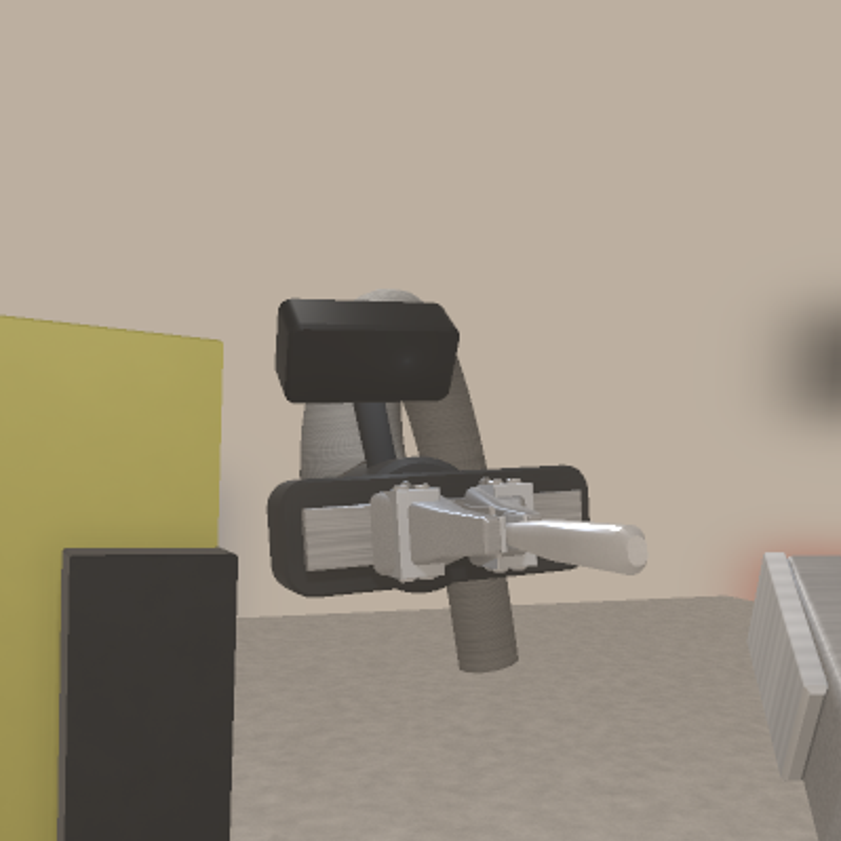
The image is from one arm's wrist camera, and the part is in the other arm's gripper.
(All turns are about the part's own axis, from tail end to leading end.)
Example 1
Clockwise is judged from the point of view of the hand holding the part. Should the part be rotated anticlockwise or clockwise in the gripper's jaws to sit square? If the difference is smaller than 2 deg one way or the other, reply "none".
Anticlockwise
